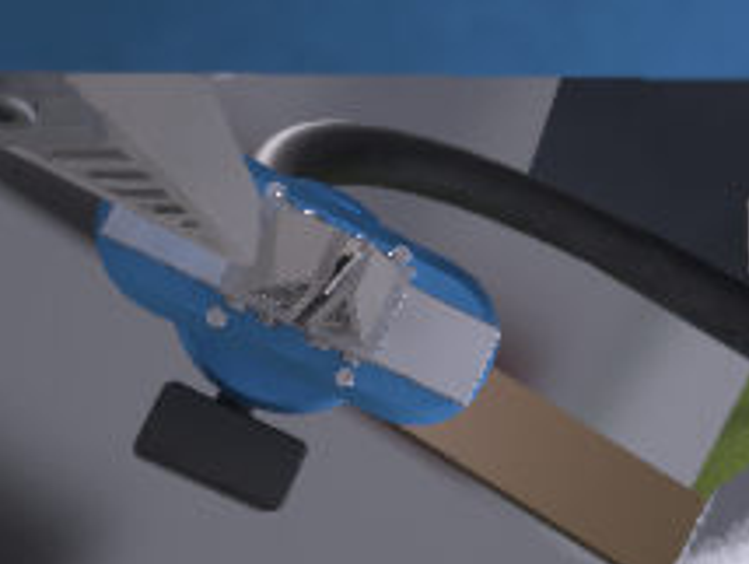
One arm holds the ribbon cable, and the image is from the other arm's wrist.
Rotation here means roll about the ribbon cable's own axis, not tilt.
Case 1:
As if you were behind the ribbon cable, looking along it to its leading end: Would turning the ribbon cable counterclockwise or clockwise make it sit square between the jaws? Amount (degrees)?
clockwise, 15.4 deg

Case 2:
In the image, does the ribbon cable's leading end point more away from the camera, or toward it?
toward

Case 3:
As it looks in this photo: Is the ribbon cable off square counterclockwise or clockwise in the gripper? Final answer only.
clockwise

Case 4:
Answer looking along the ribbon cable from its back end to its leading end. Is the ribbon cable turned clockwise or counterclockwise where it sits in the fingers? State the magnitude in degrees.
counterclockwise, 15.4 deg
